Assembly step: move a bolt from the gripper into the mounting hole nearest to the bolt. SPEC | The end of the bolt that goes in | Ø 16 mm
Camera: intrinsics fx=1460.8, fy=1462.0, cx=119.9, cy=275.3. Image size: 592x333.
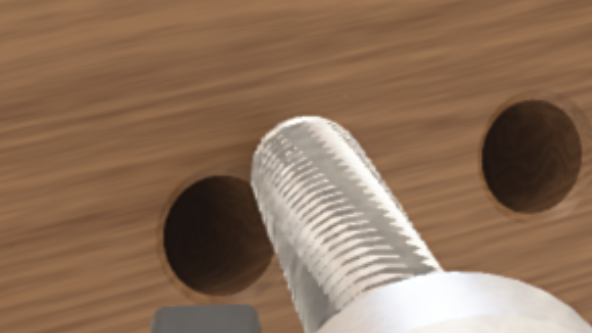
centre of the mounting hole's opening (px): x=224, y=237
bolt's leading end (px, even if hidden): x=306, y=169
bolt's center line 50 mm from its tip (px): x=369, y=294
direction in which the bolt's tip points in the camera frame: [-0.02, -0.33, 0.94]
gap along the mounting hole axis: 6 mm
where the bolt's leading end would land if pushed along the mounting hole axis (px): x=290, y=167
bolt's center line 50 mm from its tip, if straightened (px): x=497, y=188
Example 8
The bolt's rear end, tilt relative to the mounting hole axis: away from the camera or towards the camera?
towards
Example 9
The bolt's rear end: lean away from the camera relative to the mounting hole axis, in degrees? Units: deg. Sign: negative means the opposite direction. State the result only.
-13
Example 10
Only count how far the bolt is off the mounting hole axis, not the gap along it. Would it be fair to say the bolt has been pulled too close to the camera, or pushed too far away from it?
pushed
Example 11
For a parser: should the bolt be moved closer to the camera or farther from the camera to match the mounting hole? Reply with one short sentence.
It should be moved closer to the camera.
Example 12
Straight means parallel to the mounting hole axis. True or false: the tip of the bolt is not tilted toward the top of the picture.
False
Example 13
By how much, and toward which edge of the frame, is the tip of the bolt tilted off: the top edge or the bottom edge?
15° toward the top edge
